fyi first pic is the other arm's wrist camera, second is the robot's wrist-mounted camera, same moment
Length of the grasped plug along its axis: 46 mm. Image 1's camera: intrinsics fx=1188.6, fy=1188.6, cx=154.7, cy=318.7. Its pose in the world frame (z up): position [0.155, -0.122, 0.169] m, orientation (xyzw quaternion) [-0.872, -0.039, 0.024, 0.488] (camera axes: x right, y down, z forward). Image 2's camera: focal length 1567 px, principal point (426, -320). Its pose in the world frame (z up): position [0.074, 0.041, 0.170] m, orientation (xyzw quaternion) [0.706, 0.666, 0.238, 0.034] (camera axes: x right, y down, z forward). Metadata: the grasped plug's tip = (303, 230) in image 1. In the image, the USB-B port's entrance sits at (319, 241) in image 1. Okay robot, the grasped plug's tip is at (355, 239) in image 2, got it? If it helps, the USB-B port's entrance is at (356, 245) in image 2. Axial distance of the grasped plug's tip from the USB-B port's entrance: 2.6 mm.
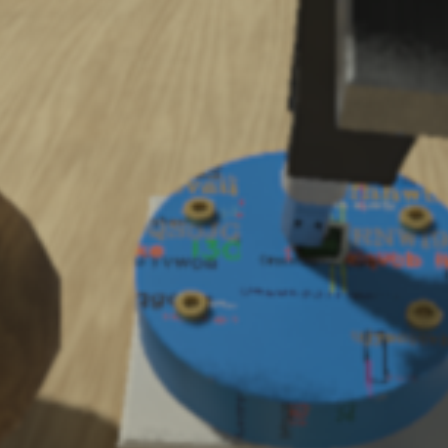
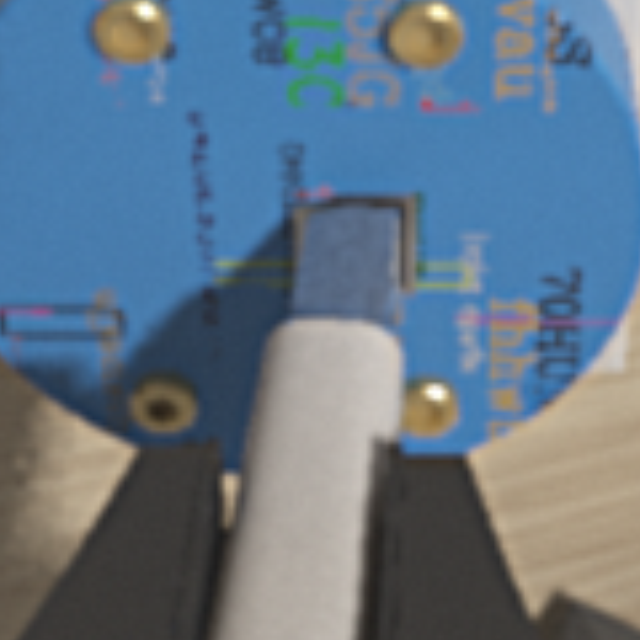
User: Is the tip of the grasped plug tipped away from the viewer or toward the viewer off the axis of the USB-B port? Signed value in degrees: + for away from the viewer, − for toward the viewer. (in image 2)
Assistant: -5
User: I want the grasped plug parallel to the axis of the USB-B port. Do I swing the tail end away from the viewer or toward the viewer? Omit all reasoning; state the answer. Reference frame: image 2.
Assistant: toward
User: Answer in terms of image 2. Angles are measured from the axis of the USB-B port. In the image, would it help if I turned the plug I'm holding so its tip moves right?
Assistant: No
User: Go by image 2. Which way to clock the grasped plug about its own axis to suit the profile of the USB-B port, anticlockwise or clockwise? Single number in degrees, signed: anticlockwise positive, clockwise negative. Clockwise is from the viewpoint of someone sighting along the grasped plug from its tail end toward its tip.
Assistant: 1
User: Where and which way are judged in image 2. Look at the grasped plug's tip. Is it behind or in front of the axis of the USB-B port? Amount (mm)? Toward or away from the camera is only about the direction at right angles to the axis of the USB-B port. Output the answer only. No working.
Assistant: 3.0 mm in front
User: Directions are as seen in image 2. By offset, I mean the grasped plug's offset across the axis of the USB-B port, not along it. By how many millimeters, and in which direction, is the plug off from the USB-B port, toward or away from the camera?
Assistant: 3.0 mm toward the camera
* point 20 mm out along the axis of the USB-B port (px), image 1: (328, 156)
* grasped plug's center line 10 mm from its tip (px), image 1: (312, 191)
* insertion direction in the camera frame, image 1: [0.03, 0.65, 0.76]
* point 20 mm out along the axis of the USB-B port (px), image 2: (337, 446)
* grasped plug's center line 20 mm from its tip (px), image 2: (320, 462)
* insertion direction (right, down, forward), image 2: [0.02, -0.38, 0.92]
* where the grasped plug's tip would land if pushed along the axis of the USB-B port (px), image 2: (357, 217)
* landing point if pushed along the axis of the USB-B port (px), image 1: (302, 240)
